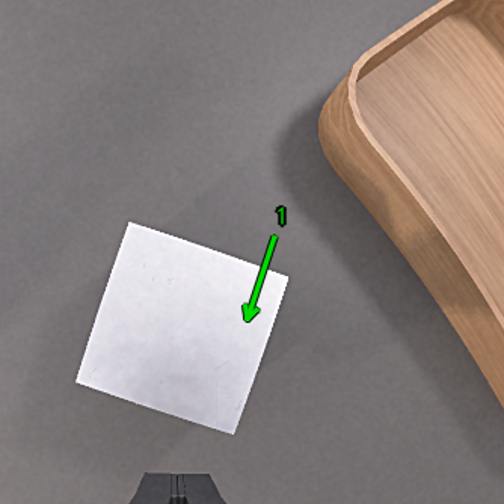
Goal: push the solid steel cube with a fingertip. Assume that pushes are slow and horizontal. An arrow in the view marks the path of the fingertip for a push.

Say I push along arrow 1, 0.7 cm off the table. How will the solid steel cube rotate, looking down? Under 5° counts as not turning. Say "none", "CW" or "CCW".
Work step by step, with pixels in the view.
The push goes from (274, 237) to (247, 319).
In the view, it goes mostly down.
The center of mass is at (180, 326).
The push's line passes right of the center of mass.
Pushing down, right of the center of mass, turns it clockwise.
Answer: CW
